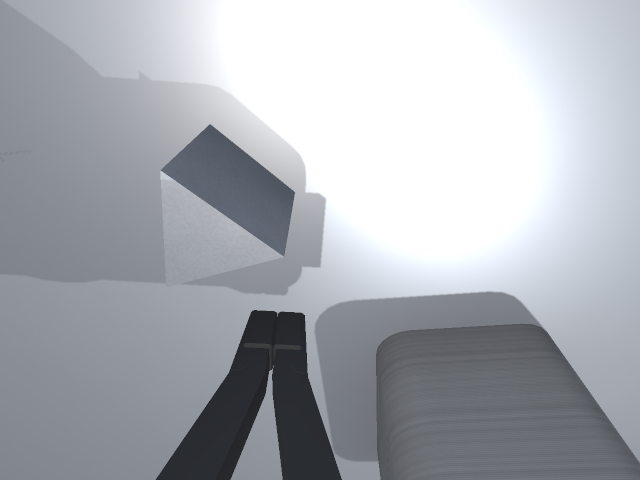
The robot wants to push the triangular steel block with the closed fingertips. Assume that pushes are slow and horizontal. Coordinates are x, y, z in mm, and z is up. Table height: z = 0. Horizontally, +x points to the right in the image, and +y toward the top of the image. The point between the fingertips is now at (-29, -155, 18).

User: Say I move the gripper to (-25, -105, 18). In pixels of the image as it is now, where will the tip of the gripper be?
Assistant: (278, 197)

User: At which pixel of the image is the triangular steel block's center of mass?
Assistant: (224, 206)

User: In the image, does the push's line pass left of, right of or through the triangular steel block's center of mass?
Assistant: Right of it

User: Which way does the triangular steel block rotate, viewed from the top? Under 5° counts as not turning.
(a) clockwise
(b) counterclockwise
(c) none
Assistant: b

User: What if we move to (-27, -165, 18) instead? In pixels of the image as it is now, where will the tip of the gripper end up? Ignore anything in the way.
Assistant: (285, 342)

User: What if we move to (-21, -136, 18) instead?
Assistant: (297, 282)

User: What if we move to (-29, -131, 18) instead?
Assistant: (272, 271)

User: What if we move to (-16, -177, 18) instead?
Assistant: (315, 363)

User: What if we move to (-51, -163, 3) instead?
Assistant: (229, 310)

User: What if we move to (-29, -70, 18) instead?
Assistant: (250, 46)
